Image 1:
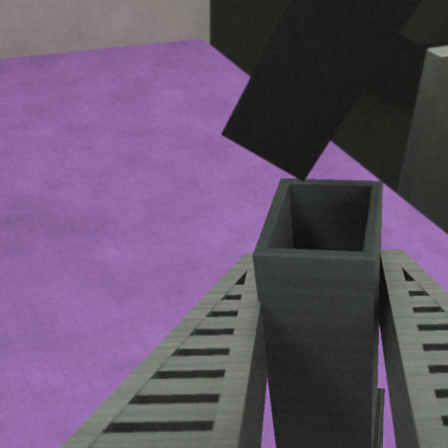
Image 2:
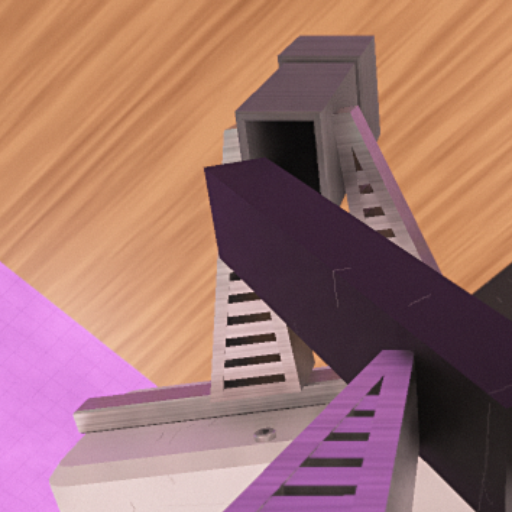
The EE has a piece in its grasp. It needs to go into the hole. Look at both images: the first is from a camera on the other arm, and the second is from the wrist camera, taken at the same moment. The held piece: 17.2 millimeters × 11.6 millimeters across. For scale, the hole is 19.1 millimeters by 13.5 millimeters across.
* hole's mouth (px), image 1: [322, 213]
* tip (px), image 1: [274, 130]
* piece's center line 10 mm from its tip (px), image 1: [311, 66]
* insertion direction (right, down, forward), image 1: [0.03, 0.78, 0.62]
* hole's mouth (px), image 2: [284, 170]
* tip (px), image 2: [241, 207]
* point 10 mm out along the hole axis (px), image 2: [274, 185]
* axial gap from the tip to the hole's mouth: 14.4 mm
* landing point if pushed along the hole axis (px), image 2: [258, 184]
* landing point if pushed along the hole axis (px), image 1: [282, 222]
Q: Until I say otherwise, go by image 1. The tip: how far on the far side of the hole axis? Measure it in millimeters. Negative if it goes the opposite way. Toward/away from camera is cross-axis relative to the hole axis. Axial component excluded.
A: -1.9
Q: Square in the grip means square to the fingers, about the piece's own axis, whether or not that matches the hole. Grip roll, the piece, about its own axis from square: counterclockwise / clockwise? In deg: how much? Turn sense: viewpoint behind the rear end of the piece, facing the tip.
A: 0 degrees
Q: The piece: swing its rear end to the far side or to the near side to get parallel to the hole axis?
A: far side
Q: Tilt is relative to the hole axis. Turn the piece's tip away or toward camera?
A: toward
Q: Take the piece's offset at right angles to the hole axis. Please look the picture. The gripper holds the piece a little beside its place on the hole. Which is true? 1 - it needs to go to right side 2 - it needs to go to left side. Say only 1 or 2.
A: 1
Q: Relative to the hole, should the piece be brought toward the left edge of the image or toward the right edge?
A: It should be brought toward the right edge.
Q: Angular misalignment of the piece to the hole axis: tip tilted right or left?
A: left
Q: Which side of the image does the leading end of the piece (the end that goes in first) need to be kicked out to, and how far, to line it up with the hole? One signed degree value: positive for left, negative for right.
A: -32°
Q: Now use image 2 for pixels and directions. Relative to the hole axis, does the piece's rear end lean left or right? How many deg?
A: 32 degrees right
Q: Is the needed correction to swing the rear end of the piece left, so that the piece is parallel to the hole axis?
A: yes
